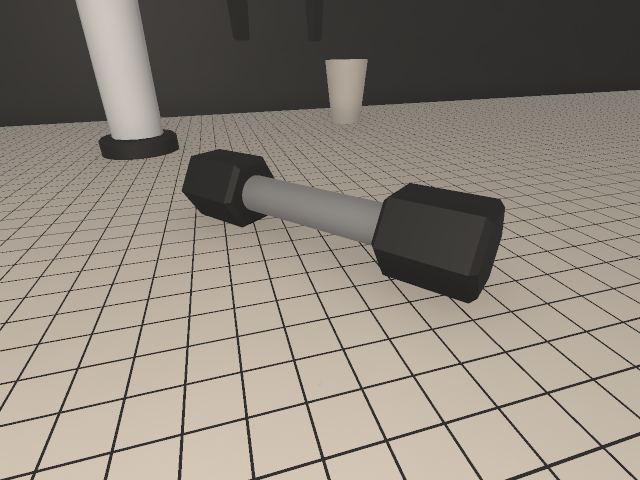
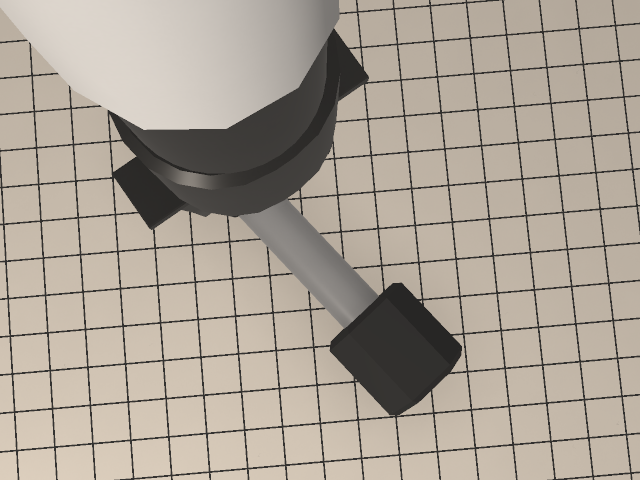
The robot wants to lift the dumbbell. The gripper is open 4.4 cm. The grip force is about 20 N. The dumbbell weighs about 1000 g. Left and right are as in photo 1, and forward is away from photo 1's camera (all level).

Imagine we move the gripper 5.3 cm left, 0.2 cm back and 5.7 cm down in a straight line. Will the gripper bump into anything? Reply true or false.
false
